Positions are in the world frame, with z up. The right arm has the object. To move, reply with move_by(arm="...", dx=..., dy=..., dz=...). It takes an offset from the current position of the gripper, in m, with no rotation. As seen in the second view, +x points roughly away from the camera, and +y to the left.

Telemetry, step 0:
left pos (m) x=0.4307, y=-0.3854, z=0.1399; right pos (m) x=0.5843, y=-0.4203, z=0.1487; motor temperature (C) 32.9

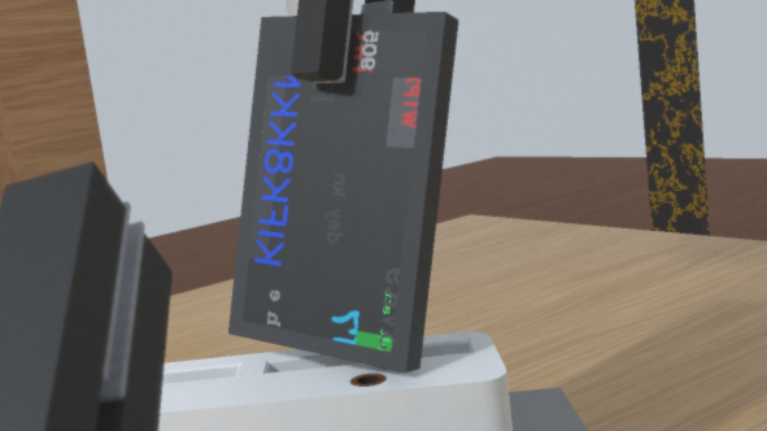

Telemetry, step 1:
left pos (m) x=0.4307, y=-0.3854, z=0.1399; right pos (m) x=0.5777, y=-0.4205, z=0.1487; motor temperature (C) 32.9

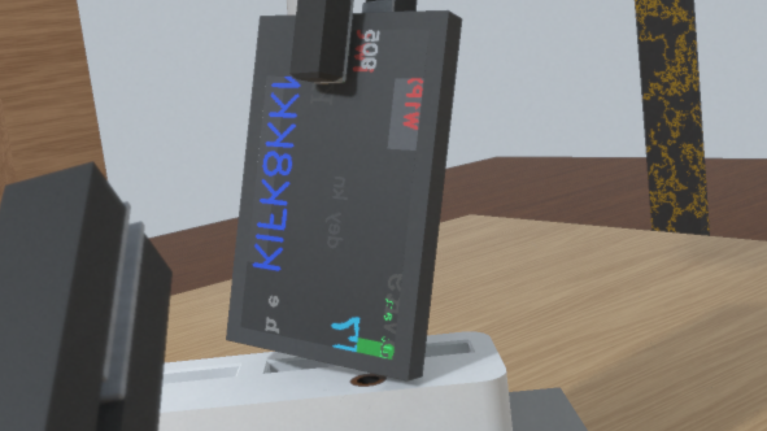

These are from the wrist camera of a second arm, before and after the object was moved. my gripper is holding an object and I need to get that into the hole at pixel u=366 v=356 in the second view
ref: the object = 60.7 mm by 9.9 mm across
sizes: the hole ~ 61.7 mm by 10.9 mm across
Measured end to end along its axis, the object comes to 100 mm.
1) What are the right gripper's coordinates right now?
x=0.5777, y=-0.4205, z=0.1487
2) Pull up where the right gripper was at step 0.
x=0.5843, y=-0.4203, z=0.1487
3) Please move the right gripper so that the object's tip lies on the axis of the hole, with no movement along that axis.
move_by(arm="right", dx=0.0126, dy=-0.0135, dz=0.0000)
